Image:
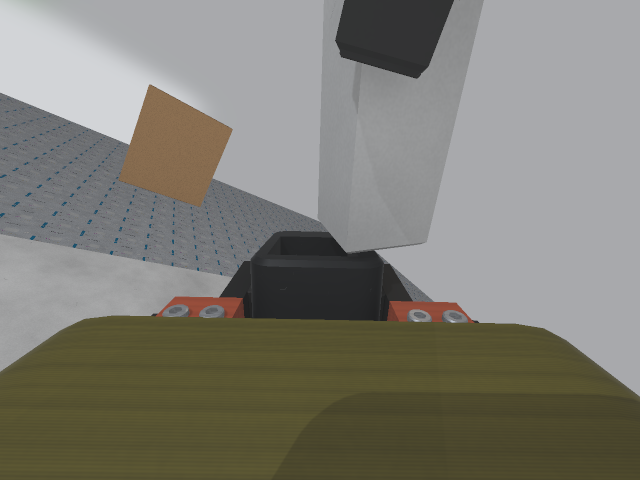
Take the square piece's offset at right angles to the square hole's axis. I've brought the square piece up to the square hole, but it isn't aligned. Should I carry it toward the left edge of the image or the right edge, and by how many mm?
The left edge, 16.4 mm

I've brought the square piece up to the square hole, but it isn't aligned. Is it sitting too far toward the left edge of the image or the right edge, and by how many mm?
The right edge, 16.4 mm

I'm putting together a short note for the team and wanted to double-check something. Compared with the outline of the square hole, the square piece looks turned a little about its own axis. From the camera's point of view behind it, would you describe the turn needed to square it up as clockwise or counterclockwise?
Clockwise

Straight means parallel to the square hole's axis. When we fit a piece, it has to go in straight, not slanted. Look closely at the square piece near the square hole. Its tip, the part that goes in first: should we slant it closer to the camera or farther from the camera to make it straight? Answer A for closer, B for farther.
A

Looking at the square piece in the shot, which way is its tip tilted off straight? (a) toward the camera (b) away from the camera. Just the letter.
b

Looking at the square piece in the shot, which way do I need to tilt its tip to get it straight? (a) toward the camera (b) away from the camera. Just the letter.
a

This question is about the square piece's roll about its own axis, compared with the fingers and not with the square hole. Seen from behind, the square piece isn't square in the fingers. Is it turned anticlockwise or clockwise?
anticlockwise

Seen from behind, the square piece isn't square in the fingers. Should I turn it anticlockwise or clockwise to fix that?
clockwise

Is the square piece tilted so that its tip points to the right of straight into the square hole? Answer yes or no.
no

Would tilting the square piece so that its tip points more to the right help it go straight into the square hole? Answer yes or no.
yes
